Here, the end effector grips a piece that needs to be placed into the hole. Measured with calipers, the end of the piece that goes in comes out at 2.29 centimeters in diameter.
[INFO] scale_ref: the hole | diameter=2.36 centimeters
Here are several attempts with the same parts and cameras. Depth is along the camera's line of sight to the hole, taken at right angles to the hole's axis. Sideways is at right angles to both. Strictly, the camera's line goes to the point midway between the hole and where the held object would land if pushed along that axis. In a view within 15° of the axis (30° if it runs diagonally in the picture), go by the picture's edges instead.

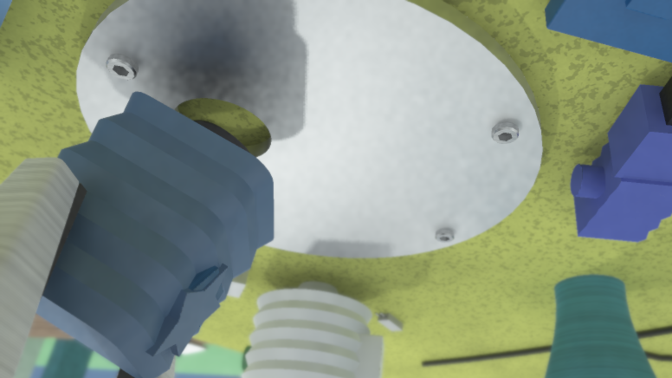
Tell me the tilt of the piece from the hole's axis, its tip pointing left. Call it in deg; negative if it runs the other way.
-24
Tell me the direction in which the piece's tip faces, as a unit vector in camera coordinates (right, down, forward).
[0.47, -0.71, 0.53]

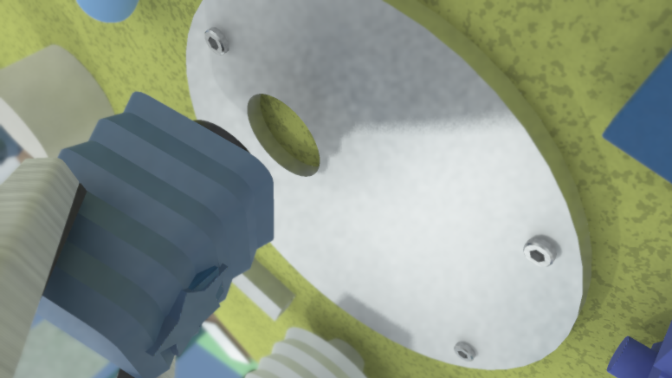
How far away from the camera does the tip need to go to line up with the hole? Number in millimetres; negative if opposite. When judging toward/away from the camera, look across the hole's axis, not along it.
-5.4
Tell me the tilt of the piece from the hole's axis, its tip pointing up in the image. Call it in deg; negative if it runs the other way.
7
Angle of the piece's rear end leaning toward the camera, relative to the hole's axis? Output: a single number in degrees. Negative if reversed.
3
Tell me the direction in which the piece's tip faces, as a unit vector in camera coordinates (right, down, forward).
[0.47, -0.71, 0.53]

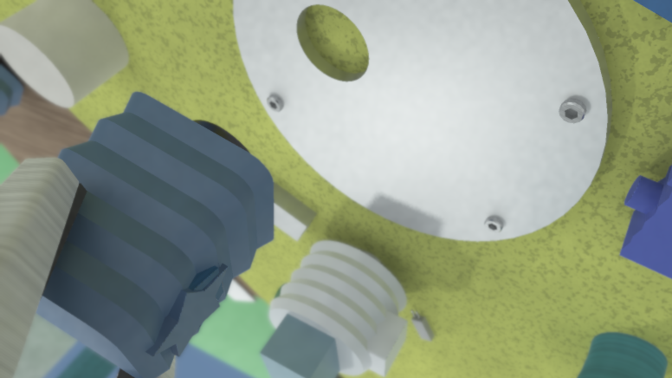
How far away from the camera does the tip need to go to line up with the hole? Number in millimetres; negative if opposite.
-3.6
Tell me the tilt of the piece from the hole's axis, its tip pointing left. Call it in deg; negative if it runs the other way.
0
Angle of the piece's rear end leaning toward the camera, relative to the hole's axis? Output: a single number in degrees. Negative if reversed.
0
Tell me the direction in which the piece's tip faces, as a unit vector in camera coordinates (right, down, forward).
[0.47, -0.71, 0.53]

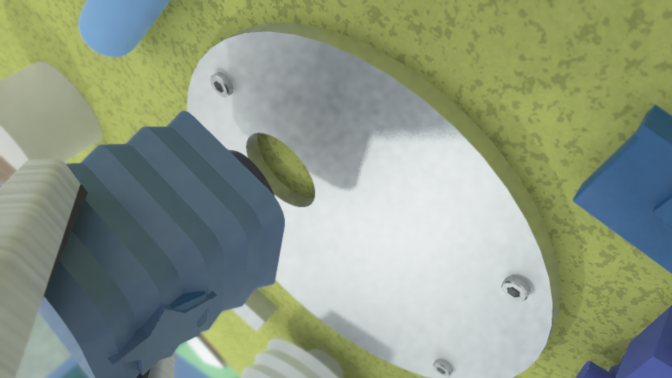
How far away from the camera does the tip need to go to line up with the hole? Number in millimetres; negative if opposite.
4.9
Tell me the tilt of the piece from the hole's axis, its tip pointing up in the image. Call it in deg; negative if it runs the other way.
-10
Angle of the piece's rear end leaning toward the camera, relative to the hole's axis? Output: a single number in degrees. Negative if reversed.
0
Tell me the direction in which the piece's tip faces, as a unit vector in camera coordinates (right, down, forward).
[0.66, -0.48, 0.58]

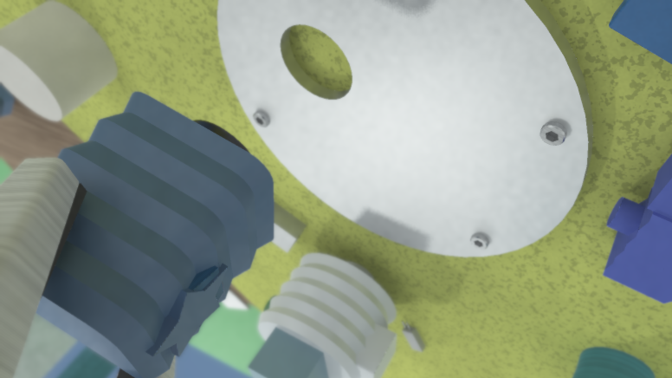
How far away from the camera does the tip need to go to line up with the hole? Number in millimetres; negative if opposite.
0.0
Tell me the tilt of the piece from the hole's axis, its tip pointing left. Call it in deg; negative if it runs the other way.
0
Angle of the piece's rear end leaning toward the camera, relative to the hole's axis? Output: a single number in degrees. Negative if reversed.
0
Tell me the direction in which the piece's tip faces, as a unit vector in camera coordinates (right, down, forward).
[0.47, -0.71, 0.53]

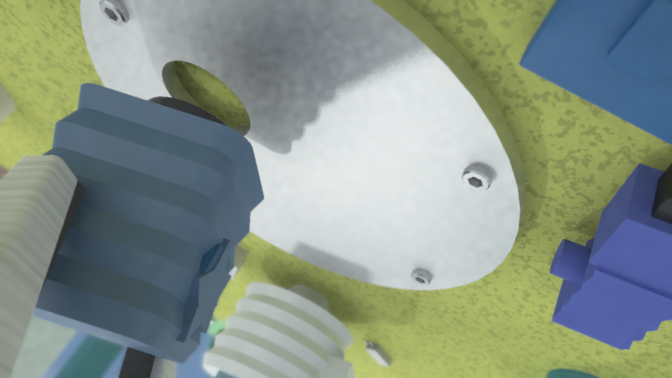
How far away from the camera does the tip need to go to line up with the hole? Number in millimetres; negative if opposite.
1.4
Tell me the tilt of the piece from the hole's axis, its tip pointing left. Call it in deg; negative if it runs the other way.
10
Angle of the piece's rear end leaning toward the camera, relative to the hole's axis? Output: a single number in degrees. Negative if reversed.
-1
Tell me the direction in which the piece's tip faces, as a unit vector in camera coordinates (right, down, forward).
[0.28, -0.87, 0.40]

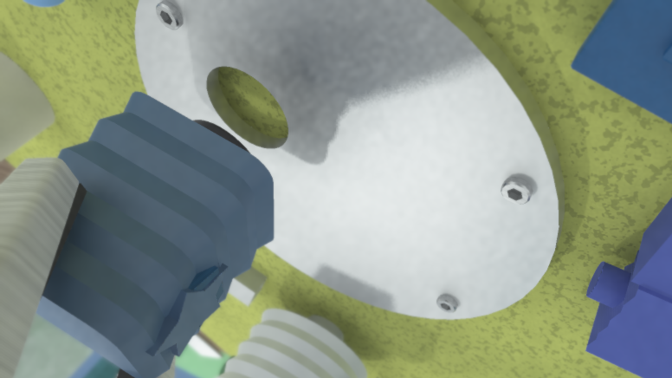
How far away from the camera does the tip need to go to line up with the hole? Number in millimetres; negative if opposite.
-3.9
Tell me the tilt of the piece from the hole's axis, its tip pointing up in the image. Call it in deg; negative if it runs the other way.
0
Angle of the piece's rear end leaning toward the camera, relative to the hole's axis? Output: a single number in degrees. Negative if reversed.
-2
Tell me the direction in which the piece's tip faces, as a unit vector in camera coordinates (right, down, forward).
[0.47, -0.71, 0.53]

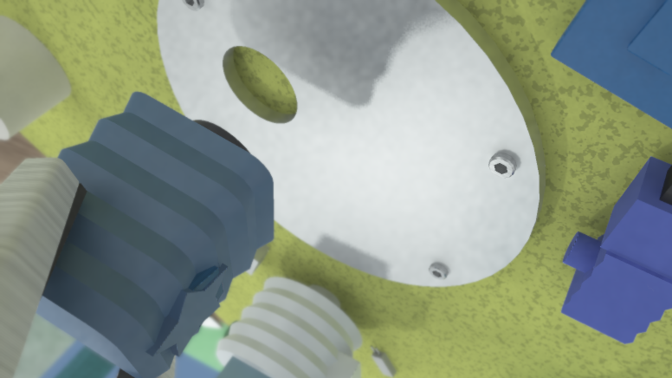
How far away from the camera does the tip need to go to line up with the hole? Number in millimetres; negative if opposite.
3.2
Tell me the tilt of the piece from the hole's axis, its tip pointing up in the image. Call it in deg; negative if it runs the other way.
1
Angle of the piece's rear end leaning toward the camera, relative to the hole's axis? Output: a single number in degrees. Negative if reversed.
-1
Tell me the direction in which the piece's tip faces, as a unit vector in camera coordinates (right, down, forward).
[0.47, -0.71, 0.53]
